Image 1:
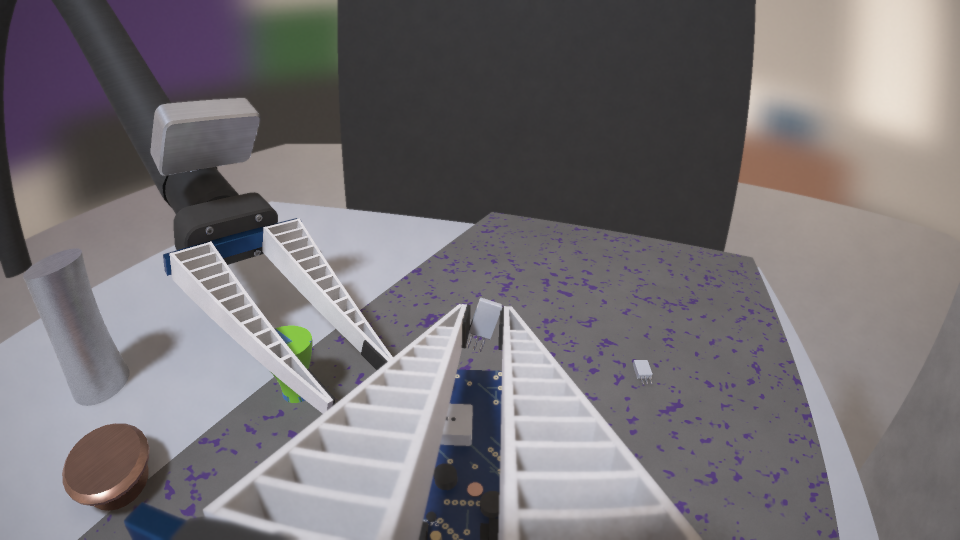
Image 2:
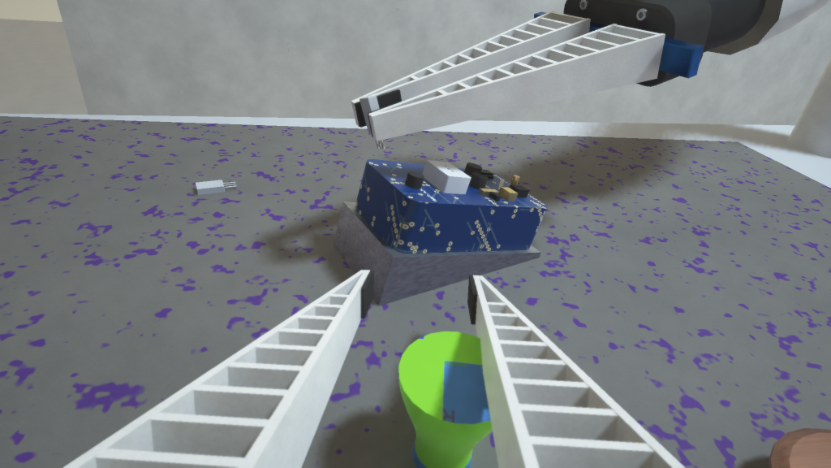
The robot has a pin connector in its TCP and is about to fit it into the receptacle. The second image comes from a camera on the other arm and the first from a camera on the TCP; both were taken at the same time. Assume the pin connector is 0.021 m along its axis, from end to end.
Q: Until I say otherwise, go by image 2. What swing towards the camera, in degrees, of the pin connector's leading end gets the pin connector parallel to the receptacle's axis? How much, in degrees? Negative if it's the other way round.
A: -1

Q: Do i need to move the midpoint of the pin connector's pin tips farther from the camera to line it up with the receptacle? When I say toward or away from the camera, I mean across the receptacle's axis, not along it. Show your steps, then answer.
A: Image 2: leading end at [381, 148], receptacle at [448, 168]
Image 1: leading end at [473, 349], receptacle at [446, 418]
Let g be the gap along the axis, d the offset away from image 2's camera, and s the offset to the right in image 2
s ≈ -29.3 mm
In image 2 it looks -0.7 mm out along the axis: 0.97 g + 0.25 d + 0.02 s = -0.7
In image 1 it looks 25.6 mm out along the axis: 0.53 g - 0.6 d - 0.59 s = 25.6
Solving: g = 2.8 mm, d = -11.4 mm
Answer: yes

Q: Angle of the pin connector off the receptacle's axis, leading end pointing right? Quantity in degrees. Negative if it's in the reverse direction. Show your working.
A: Leading end at [381, 148]
20 mm back along its center line: [367, 98]
If it were straight, that would be at [394, 99]
The difference has a component of 25.9 px left
At about 2.6 px/mm, that's 25.9 / 2.6 = 10.0 mm
Its tail end leans asin(10.0 / 20) = 30° that way, so its leading end points right
Answer: 30

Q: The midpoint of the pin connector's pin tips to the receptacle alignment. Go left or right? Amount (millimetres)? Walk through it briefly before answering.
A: Leading end at [381, 148], receptacle at [448, 168]
Gap along the axis ≈ 2.7 mm
Pushed straight in, it lands at [379, 154]
Its miss has a component of 70.2 px left
Scale that way ≈ 2.39 px/mm
Offset = 70.2 / 2.39 = 29.4 mm
Answer: right, 29.4 mm
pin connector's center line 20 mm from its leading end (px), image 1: [490, 303]
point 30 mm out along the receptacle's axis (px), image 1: [441, 365]
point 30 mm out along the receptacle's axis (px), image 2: [471, 99]
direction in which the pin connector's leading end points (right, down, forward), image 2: [0.23, 0.91, 0.35]
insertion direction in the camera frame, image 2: [-0.28, 0.87, 0.40]
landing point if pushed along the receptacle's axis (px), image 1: [473, 354]
